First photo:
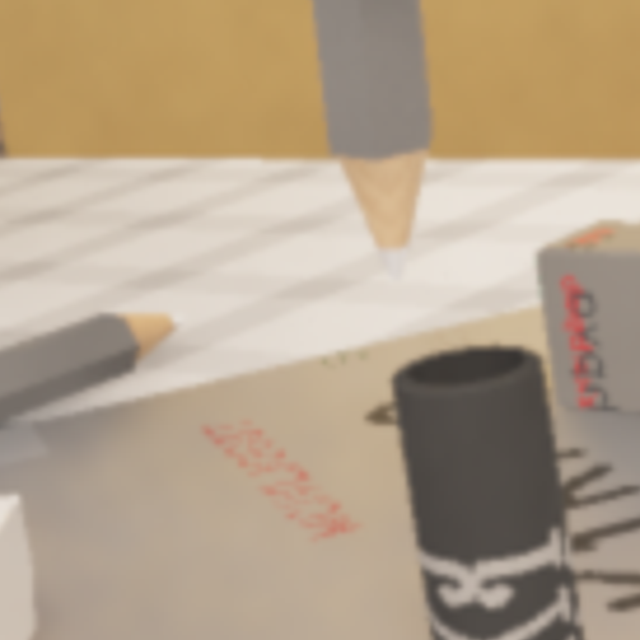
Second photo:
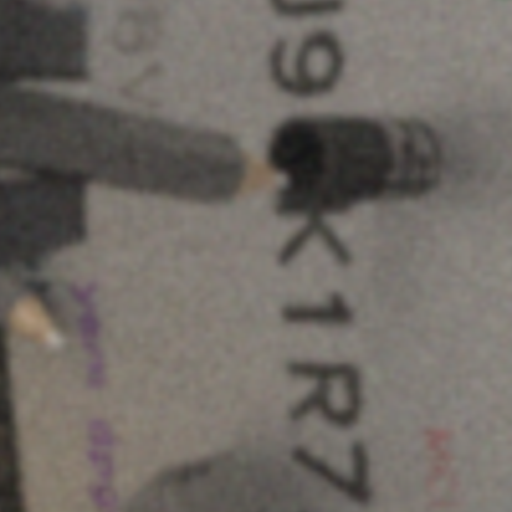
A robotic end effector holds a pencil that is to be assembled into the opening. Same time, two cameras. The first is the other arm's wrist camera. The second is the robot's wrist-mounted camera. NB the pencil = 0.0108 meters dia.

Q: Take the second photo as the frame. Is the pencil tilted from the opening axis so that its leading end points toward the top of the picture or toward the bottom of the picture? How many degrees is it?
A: 9° down

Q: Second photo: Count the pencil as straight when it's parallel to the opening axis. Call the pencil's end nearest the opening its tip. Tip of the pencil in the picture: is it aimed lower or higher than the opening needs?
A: lower

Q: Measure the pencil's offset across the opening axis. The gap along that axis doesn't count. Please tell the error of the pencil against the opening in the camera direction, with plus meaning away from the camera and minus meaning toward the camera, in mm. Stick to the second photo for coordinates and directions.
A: -5 mm

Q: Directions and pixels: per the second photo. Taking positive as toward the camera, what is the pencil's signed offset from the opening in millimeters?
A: +5 mm

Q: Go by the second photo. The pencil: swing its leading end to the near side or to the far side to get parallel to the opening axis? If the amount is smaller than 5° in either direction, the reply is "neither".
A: neither

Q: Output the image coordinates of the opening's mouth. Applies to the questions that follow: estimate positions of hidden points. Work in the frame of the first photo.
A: x=466, y=366

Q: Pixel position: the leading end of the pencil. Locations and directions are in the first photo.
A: x=396, y=277

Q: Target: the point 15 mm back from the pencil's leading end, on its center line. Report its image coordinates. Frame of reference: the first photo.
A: x=380, y=129

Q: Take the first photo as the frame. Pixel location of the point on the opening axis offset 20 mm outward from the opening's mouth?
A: x=435, y=163

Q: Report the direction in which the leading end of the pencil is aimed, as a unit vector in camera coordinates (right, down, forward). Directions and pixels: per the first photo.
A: [0.12, 0.95, 0.29]

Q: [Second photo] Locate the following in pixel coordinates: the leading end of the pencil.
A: x=283, y=182

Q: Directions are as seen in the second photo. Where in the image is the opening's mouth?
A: x=297, y=161

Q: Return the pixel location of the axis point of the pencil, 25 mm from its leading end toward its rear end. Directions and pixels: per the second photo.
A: x=166, y=159

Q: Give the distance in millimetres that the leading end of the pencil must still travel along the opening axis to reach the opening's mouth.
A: 9 mm

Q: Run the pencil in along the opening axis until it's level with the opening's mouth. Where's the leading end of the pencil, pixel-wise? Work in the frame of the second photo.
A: x=320, y=180

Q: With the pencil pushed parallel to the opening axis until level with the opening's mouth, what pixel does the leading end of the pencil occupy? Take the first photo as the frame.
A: x=410, y=369

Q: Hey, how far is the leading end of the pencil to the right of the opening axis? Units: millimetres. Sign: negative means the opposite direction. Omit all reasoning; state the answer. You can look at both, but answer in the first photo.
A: -5

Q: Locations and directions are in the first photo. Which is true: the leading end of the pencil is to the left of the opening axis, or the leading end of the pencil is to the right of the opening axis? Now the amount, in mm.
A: 5 mm left
